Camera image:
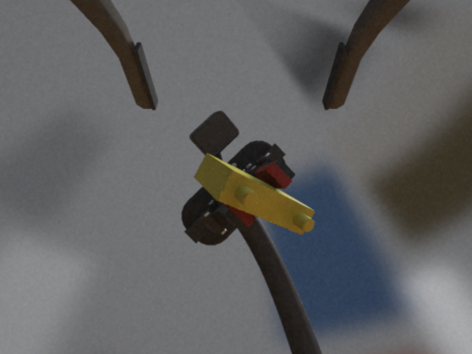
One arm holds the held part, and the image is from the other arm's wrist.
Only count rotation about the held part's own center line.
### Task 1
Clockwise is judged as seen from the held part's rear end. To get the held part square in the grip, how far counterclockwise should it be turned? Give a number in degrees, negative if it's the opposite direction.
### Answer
20
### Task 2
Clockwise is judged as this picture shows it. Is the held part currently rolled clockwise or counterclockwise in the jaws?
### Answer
counterclockwise
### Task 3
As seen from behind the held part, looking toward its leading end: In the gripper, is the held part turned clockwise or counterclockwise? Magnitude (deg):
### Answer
clockwise, 20°
